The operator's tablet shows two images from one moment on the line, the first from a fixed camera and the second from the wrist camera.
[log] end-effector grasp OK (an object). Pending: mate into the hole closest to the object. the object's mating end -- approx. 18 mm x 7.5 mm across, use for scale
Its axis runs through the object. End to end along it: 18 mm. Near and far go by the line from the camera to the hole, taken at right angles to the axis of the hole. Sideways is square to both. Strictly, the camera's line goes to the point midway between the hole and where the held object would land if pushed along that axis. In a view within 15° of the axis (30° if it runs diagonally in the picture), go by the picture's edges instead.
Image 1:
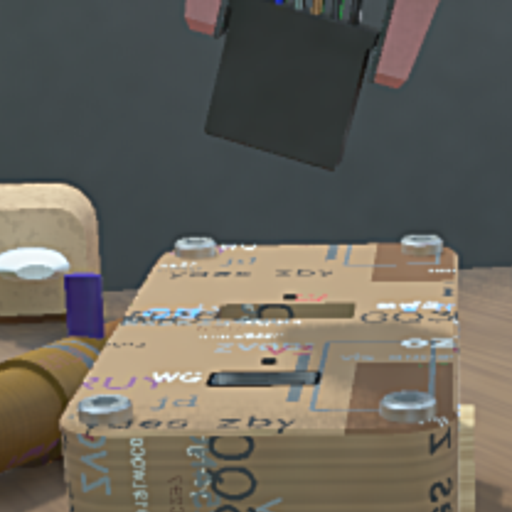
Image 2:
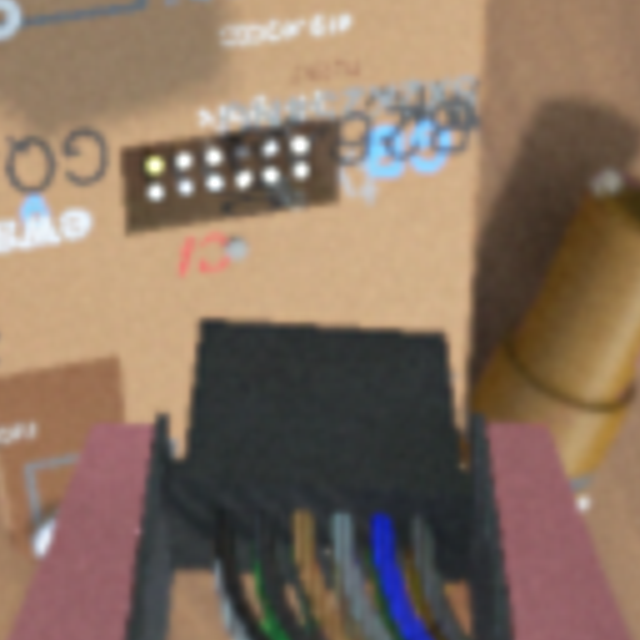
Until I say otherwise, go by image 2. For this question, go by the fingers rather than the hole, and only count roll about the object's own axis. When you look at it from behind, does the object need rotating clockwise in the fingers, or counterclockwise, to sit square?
counterclockwise

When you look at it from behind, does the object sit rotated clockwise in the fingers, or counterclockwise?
clockwise

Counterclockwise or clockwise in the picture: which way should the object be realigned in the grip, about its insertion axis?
counterclockwise

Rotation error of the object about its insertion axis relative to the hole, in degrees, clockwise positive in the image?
+4

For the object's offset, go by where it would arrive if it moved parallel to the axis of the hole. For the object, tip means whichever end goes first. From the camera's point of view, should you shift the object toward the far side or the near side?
The near side

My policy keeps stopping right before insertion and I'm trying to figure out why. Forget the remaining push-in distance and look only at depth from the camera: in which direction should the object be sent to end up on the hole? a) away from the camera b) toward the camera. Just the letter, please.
b

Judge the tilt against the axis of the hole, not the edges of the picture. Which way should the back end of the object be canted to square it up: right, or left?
It should be canted right.

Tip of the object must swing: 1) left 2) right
1

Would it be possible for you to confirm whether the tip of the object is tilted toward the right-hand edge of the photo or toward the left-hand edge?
It is tilted toward the right-hand edge.
